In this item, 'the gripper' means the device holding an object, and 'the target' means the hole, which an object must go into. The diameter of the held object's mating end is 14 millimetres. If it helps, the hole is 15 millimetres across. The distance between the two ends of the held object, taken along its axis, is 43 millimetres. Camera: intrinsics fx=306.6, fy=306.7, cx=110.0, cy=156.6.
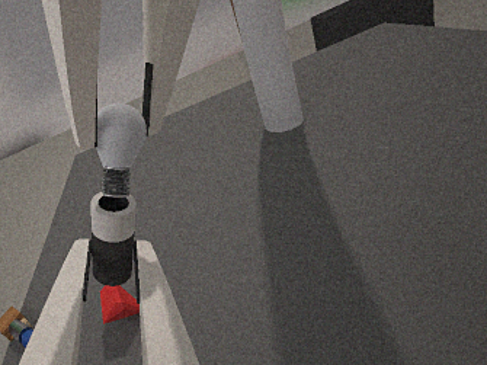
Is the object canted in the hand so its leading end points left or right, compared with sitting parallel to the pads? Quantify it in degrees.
11° left

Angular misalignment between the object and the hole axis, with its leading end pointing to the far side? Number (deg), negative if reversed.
-20

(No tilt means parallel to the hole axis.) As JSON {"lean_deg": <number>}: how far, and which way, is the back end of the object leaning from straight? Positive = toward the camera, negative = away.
{"lean_deg": -20}

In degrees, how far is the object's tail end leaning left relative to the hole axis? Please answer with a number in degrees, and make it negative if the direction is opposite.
-1

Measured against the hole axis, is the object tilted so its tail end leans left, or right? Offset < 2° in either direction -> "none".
none

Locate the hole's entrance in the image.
[113, 202]

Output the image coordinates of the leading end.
[115, 194]

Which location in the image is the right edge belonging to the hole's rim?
[129, 202]

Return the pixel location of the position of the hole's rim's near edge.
[113, 211]

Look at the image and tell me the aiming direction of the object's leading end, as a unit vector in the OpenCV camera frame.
[-0.04, 0.99, 0.12]

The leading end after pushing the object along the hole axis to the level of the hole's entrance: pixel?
[115, 199]

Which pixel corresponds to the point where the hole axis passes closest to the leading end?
[113, 196]
